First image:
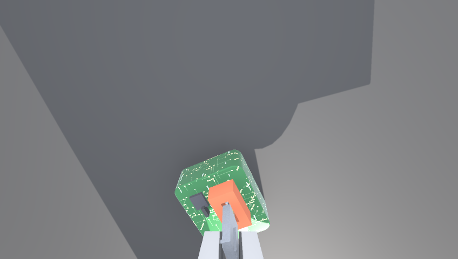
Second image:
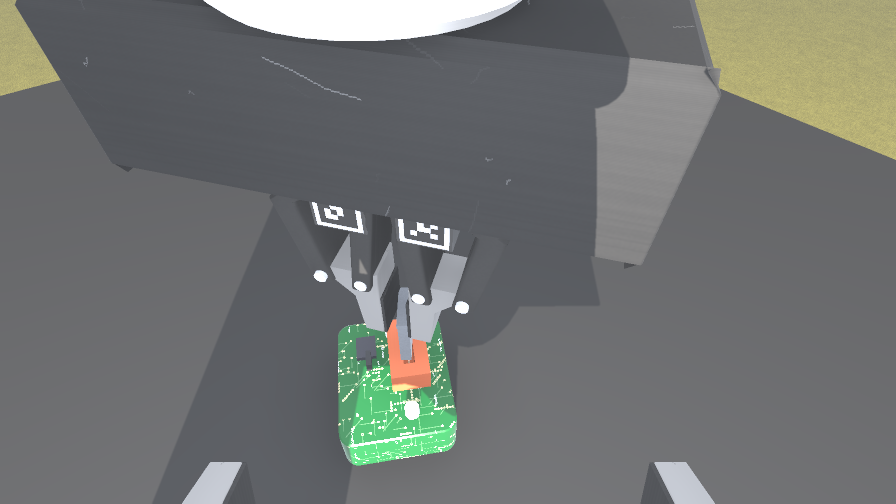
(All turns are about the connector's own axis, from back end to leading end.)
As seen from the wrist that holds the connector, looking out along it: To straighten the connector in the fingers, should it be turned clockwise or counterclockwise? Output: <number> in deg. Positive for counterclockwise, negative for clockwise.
-16
